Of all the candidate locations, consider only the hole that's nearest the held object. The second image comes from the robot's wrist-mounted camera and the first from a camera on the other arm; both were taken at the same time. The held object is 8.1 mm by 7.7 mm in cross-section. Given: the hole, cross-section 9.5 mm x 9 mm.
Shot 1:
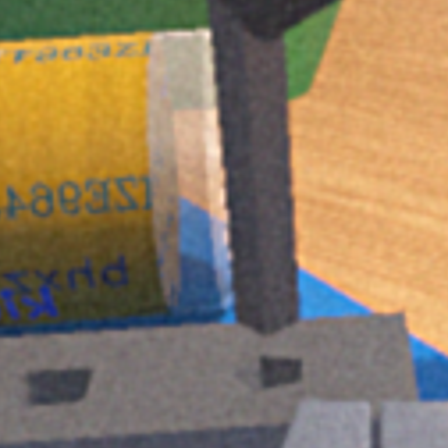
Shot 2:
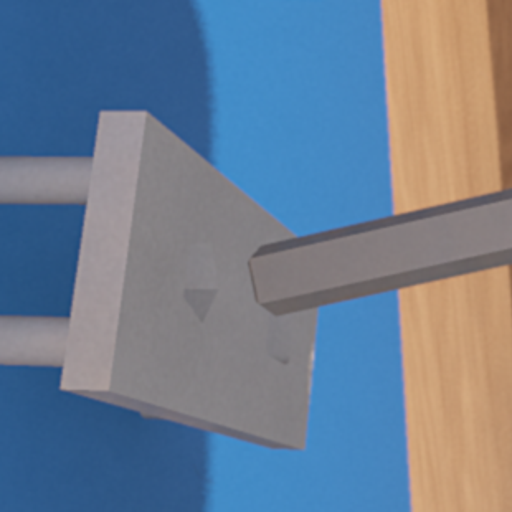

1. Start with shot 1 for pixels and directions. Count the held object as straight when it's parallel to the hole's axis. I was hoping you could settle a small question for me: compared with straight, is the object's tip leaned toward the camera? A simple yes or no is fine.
No
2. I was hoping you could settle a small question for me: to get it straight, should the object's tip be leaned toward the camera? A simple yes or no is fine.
Yes
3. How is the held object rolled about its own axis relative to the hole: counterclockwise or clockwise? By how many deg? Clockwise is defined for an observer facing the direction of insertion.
14° counterclockwise
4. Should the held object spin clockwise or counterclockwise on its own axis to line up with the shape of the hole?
clockwise
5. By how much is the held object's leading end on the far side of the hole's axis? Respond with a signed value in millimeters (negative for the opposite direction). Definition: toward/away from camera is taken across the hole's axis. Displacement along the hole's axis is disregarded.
0.2
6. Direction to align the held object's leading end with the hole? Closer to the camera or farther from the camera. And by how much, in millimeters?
0.2 mm closer
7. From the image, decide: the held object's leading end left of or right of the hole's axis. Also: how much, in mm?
0.4 mm right
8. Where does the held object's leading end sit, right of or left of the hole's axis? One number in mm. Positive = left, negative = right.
-0.4
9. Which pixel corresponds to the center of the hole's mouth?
x=269, y=372
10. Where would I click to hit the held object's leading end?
x=269, y=317
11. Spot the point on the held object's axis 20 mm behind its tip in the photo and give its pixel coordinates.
x=259, y=179
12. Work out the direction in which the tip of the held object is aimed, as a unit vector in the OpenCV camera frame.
[0.02, 0.88, 0.48]
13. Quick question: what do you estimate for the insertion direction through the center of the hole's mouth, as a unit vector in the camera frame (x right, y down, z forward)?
[0.05, 0.96, 0.26]
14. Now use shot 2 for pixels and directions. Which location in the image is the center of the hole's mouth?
x=201, y=279
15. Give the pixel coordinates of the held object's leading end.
x=260, y=281
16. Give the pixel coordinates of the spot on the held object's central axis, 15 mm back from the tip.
x=391, y=252
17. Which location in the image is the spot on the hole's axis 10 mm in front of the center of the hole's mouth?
x=287, y=280
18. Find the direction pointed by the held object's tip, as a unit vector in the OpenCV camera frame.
[-0.97, 0.21, 0.13]
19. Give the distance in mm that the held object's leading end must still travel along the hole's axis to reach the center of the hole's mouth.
7.1 mm
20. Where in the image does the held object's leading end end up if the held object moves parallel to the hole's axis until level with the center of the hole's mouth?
x=199, y=280
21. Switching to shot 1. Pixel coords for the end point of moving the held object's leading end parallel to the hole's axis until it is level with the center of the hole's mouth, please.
x=273, y=371
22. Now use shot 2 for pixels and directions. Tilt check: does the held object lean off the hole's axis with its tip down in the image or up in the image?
down
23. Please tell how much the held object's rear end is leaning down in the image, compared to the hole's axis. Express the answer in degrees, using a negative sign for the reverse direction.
-13
